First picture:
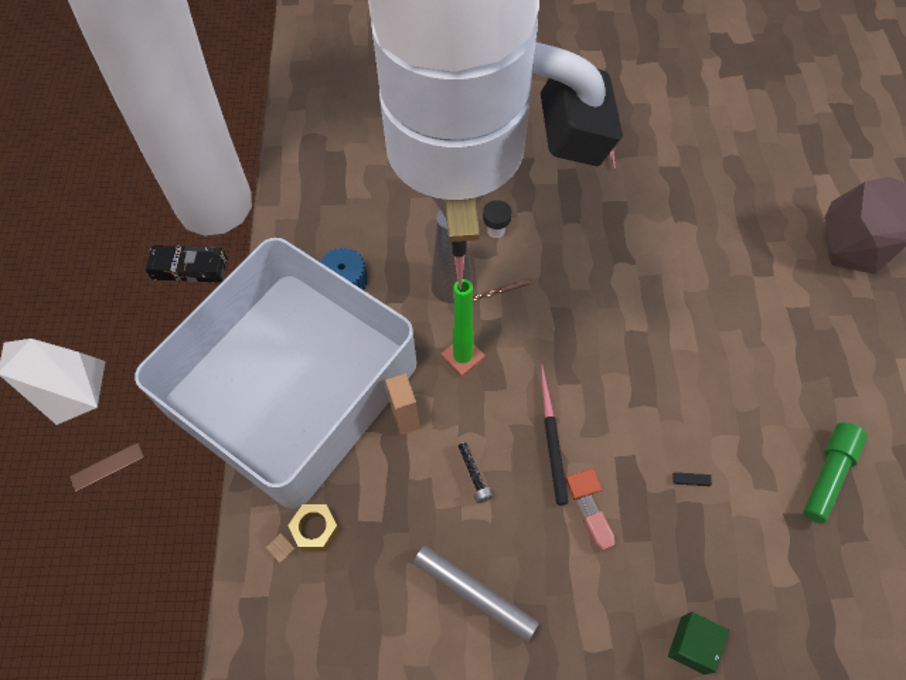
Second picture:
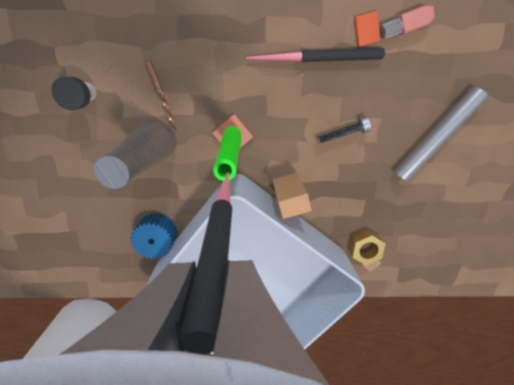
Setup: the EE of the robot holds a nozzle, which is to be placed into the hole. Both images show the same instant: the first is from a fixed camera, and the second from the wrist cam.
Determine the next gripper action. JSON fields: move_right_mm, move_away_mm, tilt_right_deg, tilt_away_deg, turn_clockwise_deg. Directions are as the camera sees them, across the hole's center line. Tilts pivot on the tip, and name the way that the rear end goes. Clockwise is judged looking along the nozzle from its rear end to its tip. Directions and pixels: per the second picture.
{"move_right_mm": -2.2, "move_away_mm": -1.8, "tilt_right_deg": 0, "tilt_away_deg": -1, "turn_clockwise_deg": 0}
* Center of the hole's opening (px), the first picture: [463, 286]
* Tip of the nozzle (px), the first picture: [460, 288]
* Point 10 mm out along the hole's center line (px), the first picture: [463, 279]
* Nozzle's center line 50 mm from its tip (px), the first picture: [459, 250]
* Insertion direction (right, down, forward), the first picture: [0.01, 0.45, 0.89]
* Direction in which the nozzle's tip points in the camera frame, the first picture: [0.02, 0.45, 0.89]
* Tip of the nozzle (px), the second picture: [227, 174]
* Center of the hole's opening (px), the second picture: [224, 170]
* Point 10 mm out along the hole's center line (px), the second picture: [223, 175]
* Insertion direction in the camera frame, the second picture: [-0.03, -0.36, 0.93]
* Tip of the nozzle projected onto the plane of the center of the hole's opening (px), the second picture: [227, 173]
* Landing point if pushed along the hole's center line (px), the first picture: [460, 289]
